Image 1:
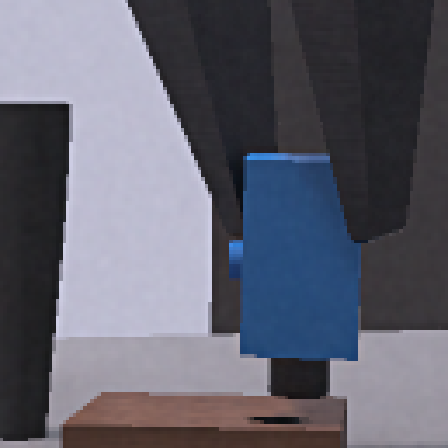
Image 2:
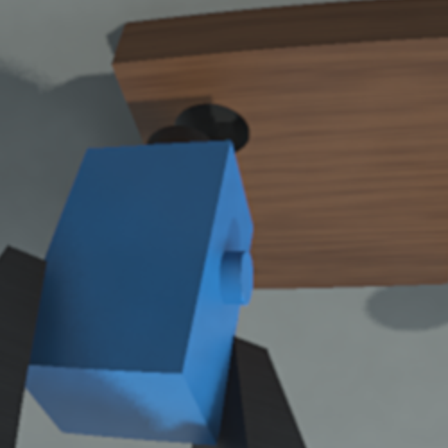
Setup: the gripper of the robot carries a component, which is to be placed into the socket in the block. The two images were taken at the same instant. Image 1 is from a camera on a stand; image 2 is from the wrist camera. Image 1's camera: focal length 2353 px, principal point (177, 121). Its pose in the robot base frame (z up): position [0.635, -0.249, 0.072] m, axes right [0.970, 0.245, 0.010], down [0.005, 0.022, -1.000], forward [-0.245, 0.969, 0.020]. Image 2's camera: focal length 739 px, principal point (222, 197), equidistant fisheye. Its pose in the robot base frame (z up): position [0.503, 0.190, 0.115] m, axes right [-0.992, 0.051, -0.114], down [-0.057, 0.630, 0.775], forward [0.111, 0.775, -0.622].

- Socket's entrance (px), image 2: (212, 131)
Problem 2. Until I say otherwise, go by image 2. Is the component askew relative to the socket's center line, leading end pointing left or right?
Right
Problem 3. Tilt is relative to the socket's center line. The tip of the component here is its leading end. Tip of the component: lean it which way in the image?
Left
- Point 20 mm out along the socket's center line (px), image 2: (198, 209)
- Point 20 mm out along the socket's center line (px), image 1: (278, 335)
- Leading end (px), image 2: (182, 151)
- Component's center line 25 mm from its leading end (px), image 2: (155, 250)
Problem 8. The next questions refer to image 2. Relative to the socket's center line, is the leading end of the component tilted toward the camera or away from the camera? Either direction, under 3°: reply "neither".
Away
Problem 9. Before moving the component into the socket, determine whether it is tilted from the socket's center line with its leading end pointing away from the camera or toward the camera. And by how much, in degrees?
4° away
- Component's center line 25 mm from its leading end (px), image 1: (301, 288)
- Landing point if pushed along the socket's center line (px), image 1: (298, 420)
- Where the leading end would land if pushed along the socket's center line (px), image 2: (187, 128)
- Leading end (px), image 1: (298, 394)
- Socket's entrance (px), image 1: (277, 419)
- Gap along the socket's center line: 6.3 mm
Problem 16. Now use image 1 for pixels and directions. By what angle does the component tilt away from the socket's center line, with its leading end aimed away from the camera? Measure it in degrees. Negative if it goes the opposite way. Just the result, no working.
4
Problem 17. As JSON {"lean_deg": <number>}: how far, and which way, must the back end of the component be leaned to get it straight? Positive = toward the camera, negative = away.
{"lean_deg": -4}
